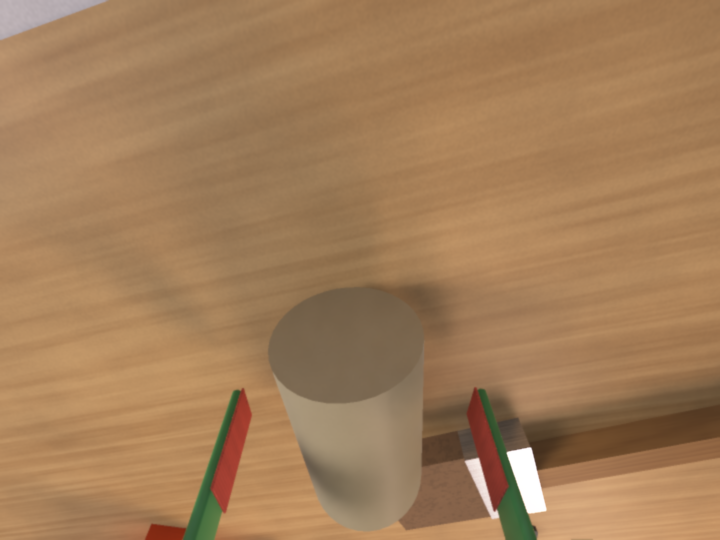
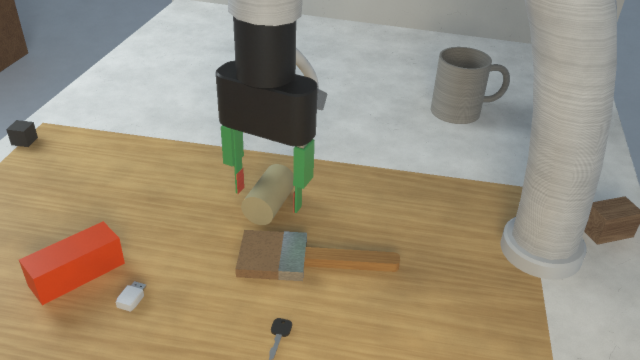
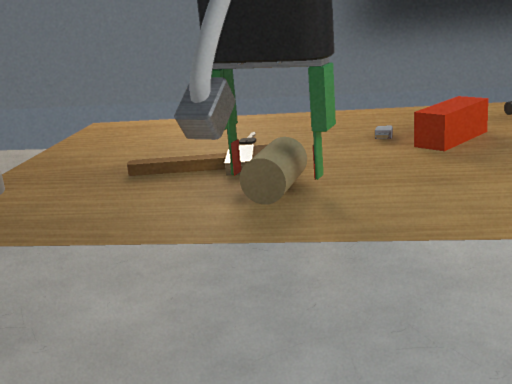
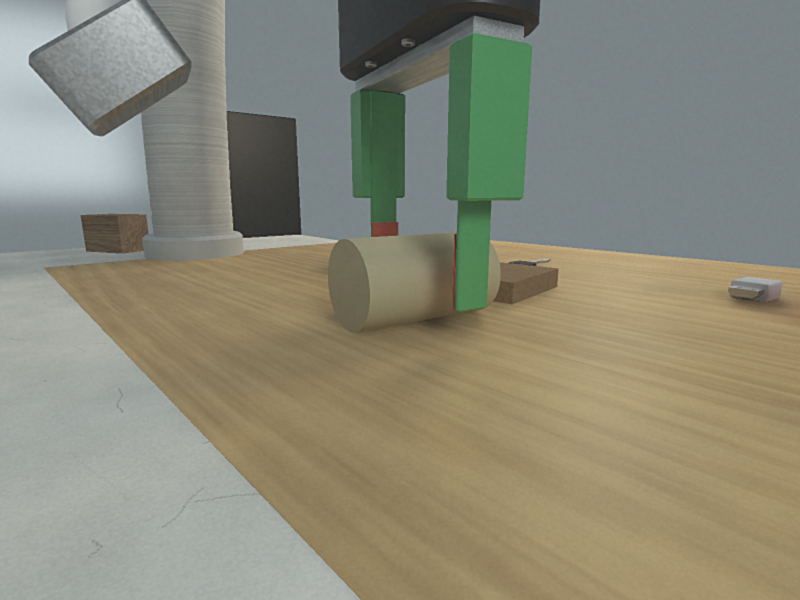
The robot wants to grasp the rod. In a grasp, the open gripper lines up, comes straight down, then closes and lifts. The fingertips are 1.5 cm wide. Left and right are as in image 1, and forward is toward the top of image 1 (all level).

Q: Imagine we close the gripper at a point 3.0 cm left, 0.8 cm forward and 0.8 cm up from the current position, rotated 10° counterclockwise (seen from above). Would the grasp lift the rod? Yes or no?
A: No
